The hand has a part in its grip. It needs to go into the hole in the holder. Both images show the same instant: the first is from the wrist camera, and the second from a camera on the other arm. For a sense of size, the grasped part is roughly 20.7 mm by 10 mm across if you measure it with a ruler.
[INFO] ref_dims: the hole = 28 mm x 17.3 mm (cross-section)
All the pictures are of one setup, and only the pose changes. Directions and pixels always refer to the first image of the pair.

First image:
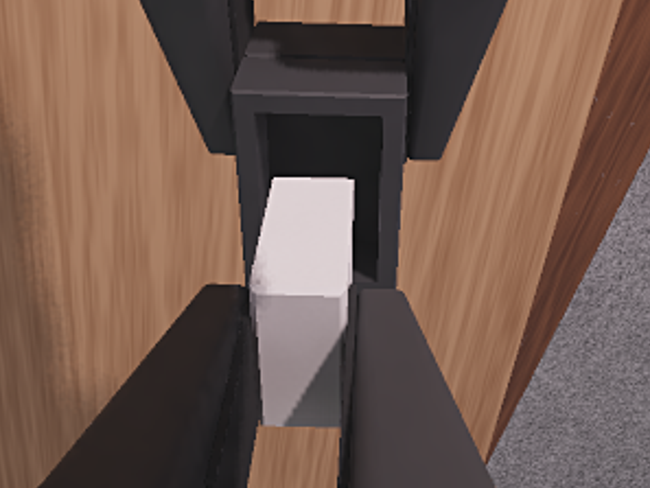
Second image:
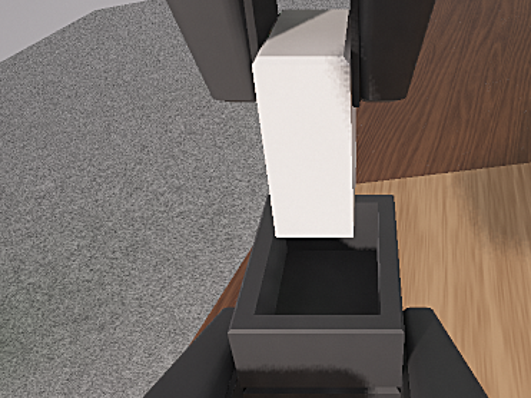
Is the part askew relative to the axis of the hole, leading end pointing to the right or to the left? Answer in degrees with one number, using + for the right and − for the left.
0.0

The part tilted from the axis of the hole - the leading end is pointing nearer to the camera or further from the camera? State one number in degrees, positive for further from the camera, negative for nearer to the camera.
0.0

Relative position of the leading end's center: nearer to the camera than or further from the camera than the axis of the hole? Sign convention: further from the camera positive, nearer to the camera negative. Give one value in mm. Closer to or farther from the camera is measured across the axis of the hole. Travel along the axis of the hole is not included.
0.0

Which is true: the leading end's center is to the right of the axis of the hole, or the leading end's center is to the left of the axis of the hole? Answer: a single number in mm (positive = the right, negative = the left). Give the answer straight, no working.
0.0

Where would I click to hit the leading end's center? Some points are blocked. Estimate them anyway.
[315, 242]

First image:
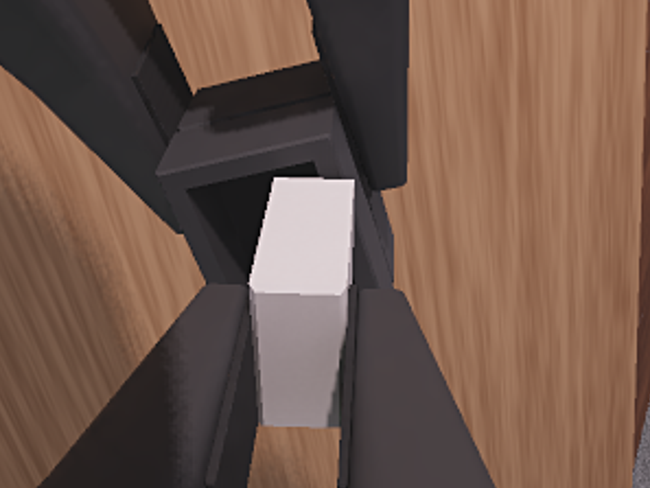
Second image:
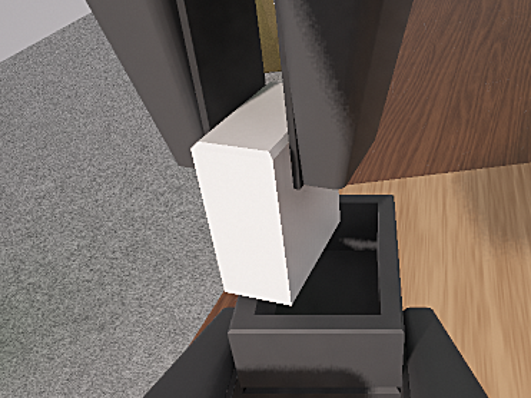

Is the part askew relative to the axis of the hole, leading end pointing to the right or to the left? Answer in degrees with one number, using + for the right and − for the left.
0.0

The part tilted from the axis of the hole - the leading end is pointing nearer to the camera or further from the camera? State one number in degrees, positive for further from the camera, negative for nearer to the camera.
0.0

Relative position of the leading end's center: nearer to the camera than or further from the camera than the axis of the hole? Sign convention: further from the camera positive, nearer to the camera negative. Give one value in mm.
-4.4

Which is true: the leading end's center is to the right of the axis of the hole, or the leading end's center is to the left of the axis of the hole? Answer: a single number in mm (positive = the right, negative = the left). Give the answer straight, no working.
4.0

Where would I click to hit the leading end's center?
[315, 243]

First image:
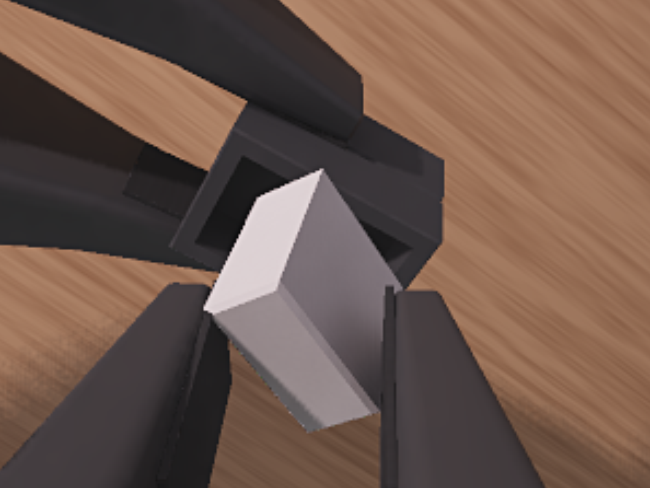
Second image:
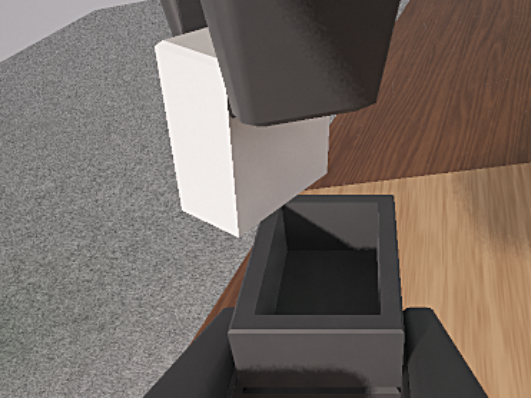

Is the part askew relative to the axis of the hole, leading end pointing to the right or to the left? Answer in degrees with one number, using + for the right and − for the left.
2.2

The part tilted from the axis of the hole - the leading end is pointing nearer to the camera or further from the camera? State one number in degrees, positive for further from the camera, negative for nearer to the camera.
-4.9

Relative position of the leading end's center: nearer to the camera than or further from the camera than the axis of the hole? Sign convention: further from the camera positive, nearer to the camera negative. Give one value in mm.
-8.4

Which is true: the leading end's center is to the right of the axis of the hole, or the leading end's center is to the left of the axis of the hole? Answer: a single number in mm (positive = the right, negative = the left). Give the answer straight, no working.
4.0

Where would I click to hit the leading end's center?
[333, 241]

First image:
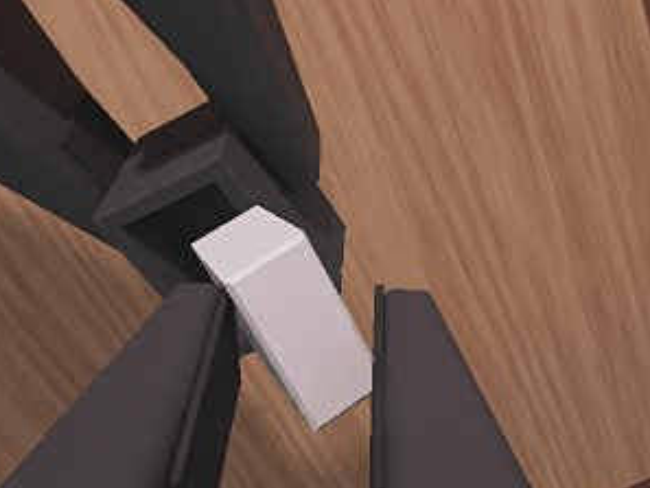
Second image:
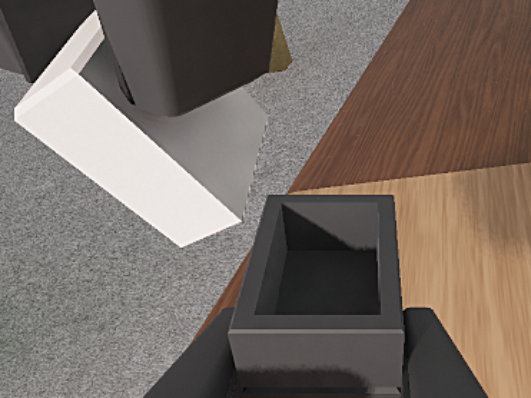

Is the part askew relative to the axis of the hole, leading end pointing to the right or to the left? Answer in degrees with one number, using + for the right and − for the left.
-14.3

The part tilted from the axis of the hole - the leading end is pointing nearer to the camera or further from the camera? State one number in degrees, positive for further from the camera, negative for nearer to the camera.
29.1

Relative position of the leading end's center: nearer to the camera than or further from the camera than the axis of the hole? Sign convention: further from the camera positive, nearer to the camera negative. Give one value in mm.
-10.3

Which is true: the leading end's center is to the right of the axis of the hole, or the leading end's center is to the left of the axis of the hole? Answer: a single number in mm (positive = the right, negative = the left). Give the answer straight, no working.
6.3

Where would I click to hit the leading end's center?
[261, 288]

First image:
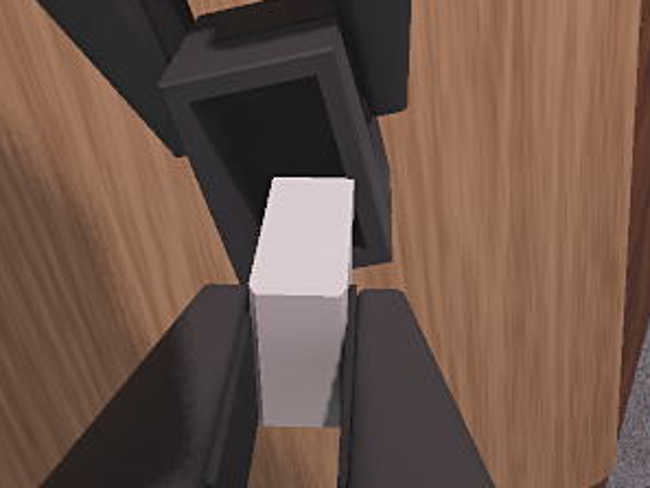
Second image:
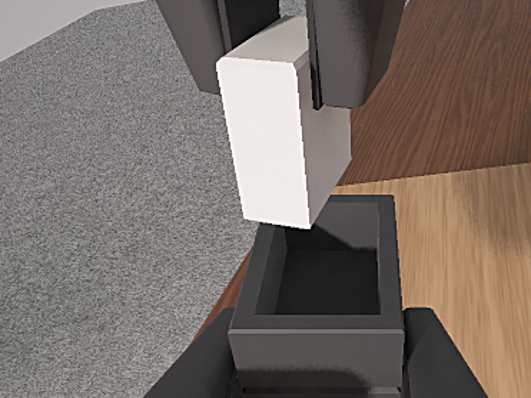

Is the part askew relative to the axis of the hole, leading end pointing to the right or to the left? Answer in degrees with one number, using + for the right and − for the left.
0.0

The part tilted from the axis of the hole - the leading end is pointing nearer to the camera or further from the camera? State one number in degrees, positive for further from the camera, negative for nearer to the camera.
0.0

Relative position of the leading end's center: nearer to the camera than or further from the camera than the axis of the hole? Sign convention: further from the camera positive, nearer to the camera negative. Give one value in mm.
4.1

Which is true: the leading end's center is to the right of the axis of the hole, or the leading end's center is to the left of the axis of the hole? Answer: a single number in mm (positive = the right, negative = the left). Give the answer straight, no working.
5.6

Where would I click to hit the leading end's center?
[315, 242]

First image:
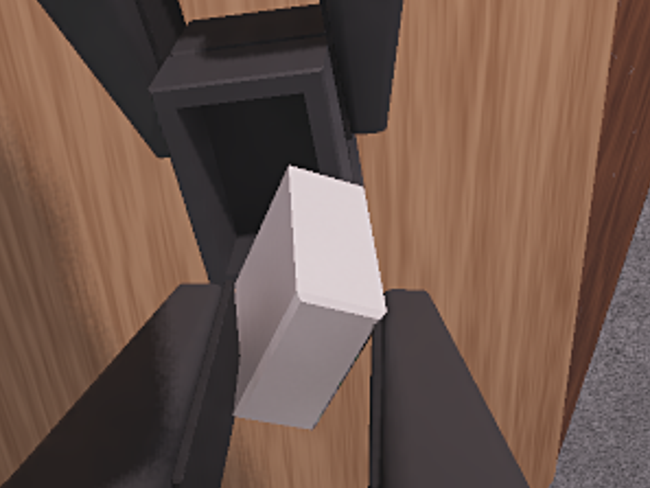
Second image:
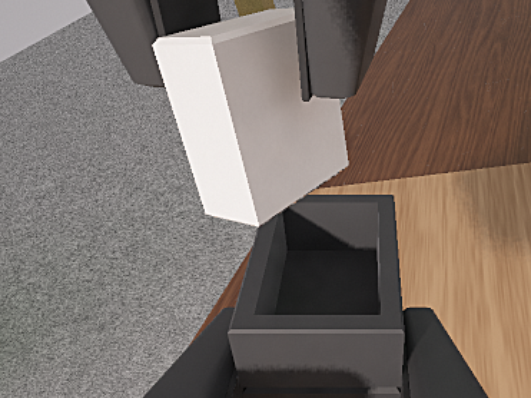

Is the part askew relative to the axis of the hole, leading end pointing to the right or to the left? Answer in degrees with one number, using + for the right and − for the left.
-8.6

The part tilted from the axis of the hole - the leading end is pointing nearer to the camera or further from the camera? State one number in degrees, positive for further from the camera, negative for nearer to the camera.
-4.0

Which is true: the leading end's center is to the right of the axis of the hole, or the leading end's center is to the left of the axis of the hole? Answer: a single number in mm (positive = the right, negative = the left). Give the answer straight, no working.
5.8

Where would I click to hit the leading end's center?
[296, 234]
